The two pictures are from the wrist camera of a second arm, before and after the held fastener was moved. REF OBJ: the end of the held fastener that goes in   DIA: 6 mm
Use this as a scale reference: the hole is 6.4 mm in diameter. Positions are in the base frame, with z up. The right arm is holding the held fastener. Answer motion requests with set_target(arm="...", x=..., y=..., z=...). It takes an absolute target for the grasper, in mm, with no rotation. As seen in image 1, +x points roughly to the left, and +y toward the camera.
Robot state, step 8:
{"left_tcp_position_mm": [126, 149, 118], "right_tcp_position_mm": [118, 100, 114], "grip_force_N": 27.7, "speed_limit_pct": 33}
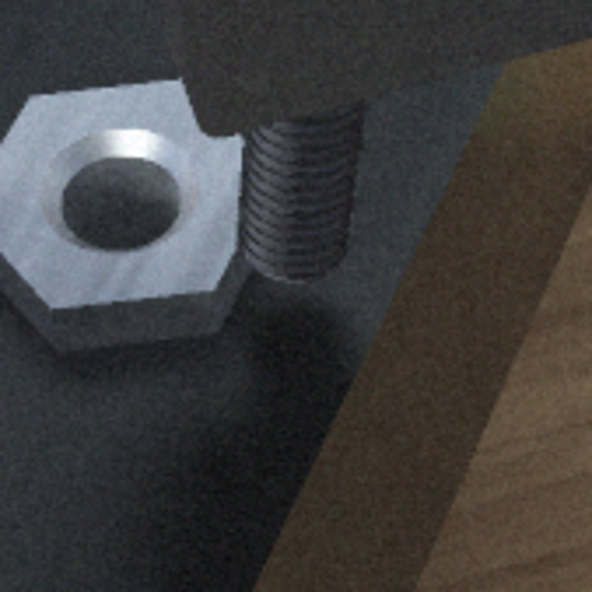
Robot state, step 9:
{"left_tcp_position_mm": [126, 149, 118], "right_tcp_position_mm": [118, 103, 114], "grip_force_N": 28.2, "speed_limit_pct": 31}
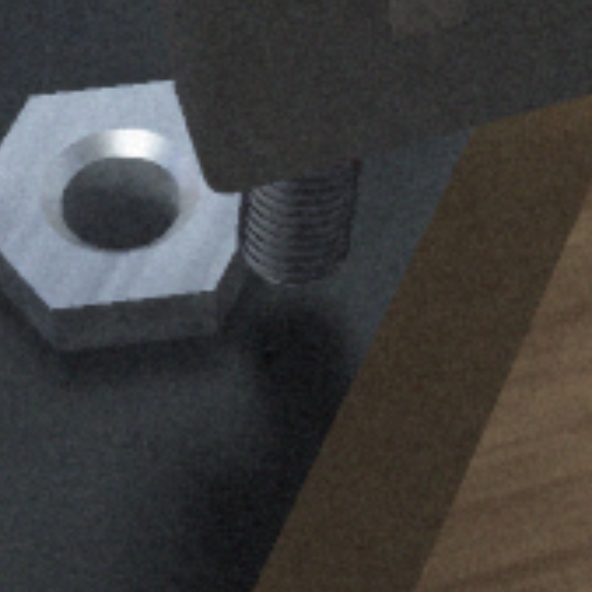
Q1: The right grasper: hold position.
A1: set_target(arm="right", x=118, y=103, z=114)
